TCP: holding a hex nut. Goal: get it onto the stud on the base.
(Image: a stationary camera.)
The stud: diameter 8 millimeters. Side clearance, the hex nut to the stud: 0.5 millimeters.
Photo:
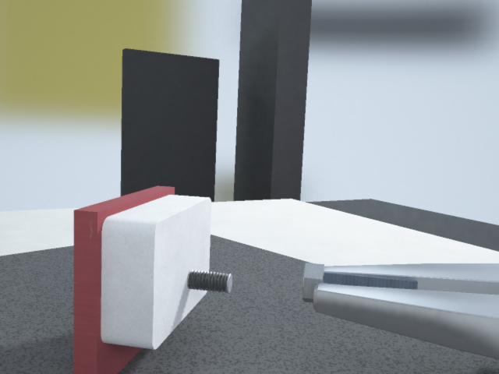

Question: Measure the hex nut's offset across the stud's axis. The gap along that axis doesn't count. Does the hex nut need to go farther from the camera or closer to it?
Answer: Farther from the camera, by 10 mm.
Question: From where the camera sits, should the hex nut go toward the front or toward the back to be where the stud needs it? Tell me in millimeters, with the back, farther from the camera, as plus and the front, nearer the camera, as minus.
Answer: +10 mm
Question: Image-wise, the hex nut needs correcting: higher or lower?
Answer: Lower
